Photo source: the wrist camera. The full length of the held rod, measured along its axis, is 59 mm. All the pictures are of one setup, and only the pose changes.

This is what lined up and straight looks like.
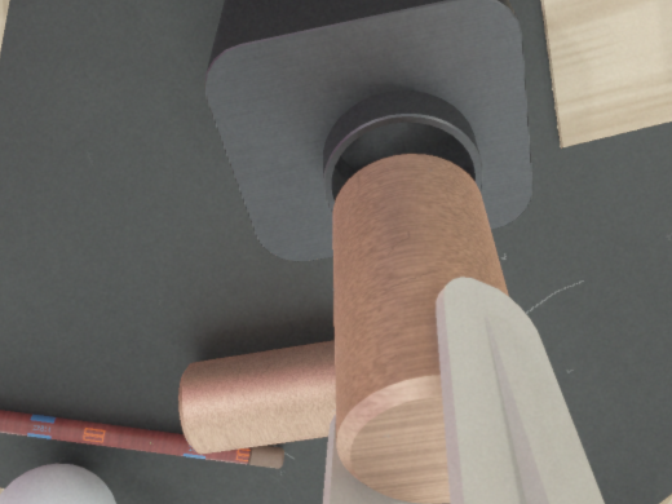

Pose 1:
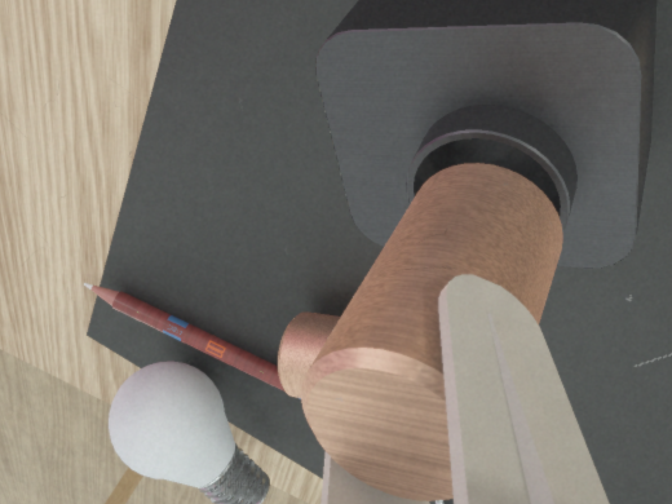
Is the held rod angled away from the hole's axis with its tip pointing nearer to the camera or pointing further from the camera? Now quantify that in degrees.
Further, 6°

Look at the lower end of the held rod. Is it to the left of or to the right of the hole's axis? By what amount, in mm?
Right, 2.2 mm
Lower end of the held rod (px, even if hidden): (486, 224)
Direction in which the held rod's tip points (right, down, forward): [0.40, -0.53, 0.75]

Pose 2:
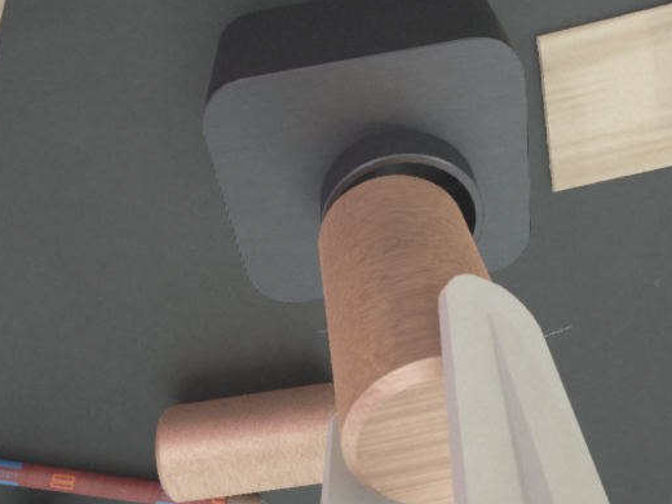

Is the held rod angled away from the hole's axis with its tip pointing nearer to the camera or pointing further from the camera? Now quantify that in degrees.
Further, 4°

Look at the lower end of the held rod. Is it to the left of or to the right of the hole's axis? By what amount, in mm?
Left, 2.9 mm
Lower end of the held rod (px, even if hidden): (390, 235)
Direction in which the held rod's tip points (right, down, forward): [-0.07, -0.50, 0.86]

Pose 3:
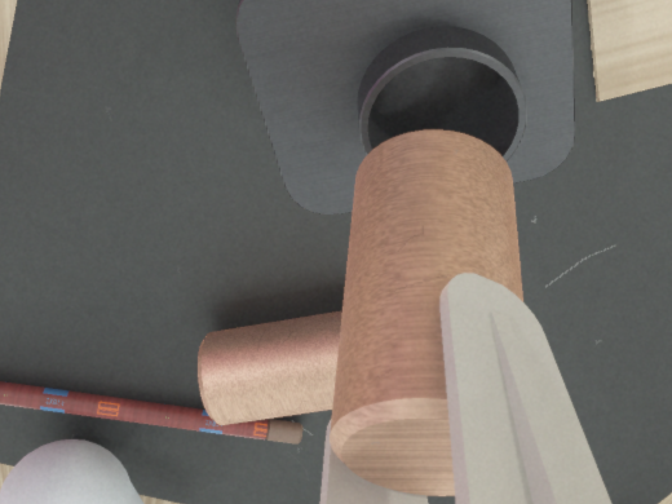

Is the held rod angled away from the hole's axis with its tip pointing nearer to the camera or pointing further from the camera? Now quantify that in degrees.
Nearer, 9°

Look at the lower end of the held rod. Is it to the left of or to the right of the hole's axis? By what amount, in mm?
Left, 4.3 mm
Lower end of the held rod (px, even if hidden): (432, 180)
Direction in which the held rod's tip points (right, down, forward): [0.10, -0.75, 0.66]

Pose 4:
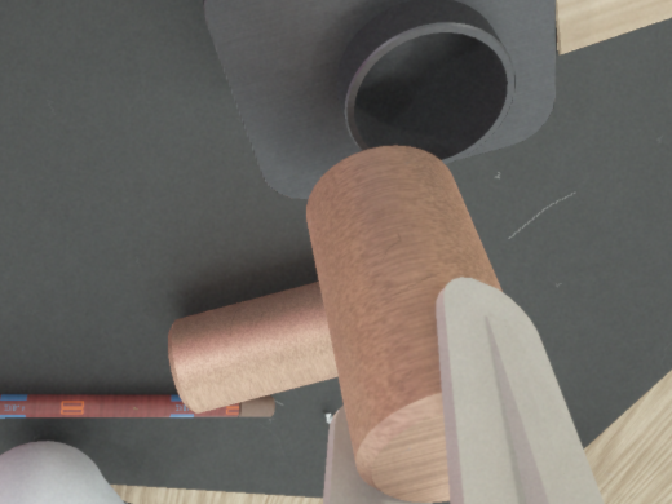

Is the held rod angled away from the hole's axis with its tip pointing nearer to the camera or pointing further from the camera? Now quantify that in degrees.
0°

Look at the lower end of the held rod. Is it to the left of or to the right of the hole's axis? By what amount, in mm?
Left, 16.6 mm
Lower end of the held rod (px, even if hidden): (379, 200)
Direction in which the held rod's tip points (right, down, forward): [-0.15, -0.67, 0.72]

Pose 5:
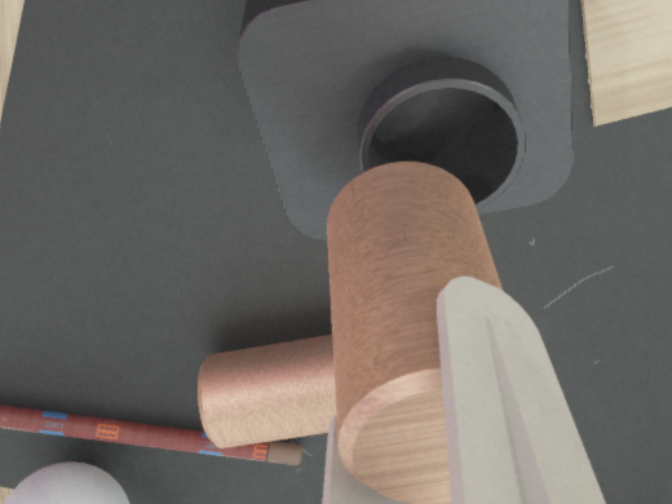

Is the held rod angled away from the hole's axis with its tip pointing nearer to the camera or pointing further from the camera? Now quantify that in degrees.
Further, 2°

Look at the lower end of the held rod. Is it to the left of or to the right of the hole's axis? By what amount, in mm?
Left, 11.3 mm
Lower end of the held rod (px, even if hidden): (400, 219)
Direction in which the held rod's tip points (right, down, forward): [-0.03, -0.58, 0.82]

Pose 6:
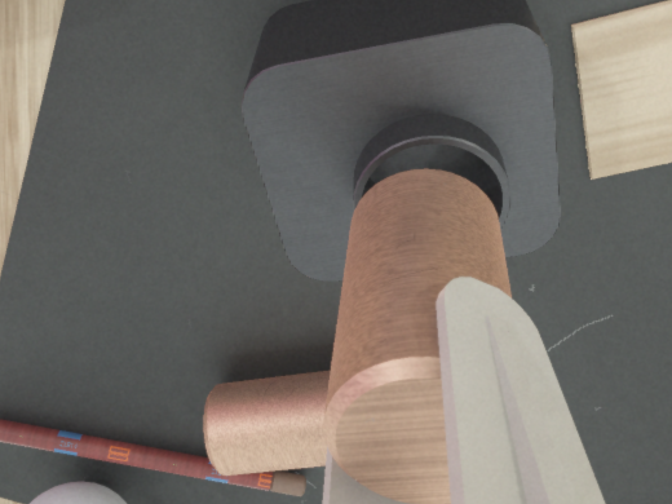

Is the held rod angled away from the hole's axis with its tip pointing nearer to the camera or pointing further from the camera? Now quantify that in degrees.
Further, 4°

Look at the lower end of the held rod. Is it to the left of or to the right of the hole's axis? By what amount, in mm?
Left, 2.1 mm
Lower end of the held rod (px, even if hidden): (424, 228)
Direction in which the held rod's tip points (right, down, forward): [0.10, -0.53, 0.84]

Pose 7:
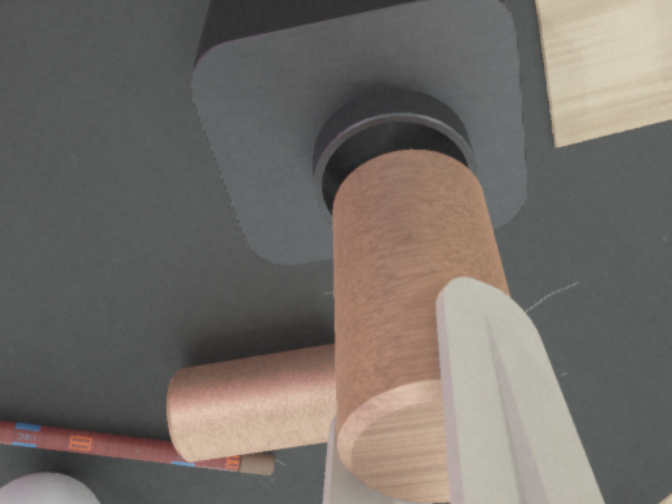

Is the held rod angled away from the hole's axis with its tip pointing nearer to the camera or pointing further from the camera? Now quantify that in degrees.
Nearer, 2°

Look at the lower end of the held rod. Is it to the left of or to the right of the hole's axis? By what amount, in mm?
Right, 1.8 mm
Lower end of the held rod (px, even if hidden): (407, 205)
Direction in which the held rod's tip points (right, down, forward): [0.00, -0.64, 0.77]
